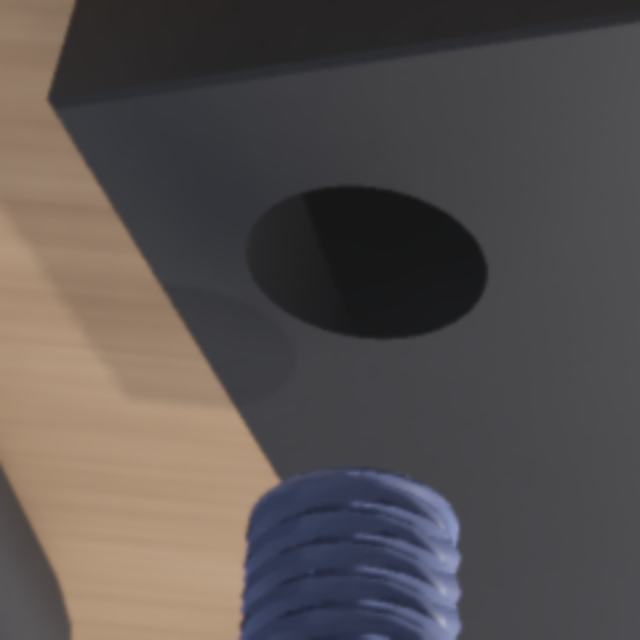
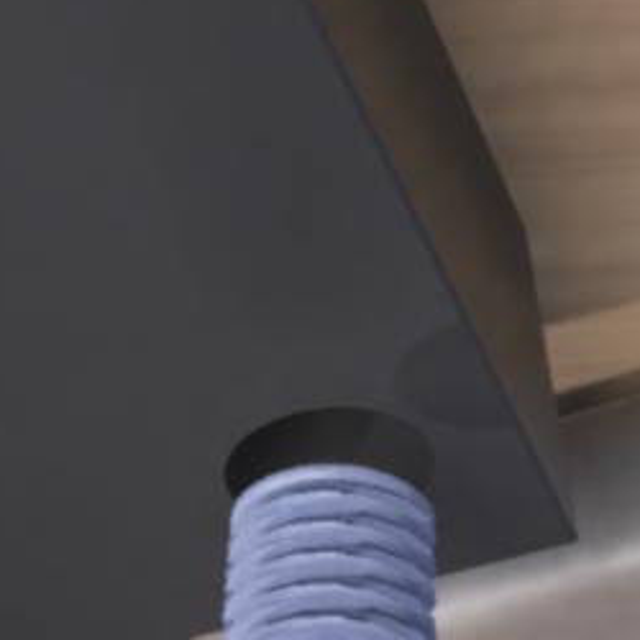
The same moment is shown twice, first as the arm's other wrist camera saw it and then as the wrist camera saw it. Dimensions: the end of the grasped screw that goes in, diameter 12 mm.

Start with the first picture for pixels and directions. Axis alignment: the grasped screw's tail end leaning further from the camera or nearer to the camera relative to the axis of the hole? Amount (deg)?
Nearer, 1°

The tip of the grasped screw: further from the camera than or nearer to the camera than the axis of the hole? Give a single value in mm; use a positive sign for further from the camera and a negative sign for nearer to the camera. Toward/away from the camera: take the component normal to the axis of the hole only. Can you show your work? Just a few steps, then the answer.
The first picture: tip at (352, 522), hole at (366, 265)
The second picture: tip at (333, 518), hole at (329, 469)
Let g be the gap along the axis, d the offset away from the first picture's camera, and s the offset to the right in the first picture
s ≈ 1.3 mm
In the first picture it looks 14.0 mm out along the axis: 0.79 g + 0.62 d = 14.0
In the second picture it looks 2.7 mm out along the axis: 0.83 g - 0.55 d - 0.07 s = 2.7
Solving: g = 9.9 mm, d = 9.9 mm
=> 9.9
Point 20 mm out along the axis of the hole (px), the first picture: (318, 587)
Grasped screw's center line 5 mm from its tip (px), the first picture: (350, 603)
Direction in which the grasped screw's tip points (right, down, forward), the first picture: [0.00, -0.70, 0.71]
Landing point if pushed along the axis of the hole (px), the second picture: (322, 375)
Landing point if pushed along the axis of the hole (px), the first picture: (373, 373)
